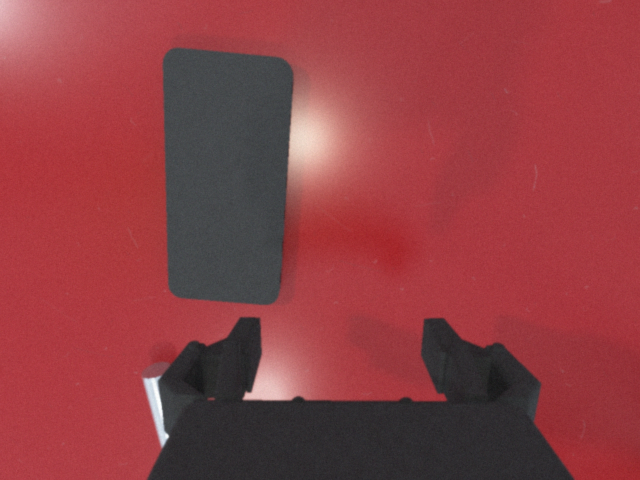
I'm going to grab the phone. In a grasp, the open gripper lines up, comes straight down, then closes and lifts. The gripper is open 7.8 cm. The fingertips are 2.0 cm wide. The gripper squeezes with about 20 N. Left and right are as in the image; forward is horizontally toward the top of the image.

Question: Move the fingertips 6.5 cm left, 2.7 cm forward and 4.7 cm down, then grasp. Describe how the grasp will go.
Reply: It's held firmly, and lifts cleanly.
